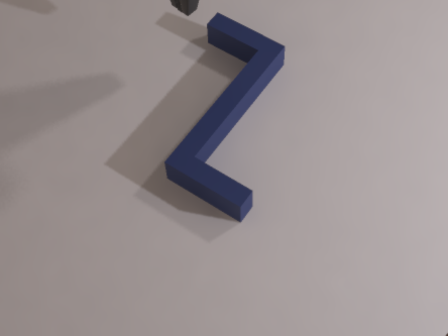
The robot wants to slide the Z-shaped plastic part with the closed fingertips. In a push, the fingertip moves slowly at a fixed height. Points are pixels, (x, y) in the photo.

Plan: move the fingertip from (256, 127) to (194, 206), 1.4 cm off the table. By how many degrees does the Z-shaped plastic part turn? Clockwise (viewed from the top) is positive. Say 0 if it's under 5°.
9
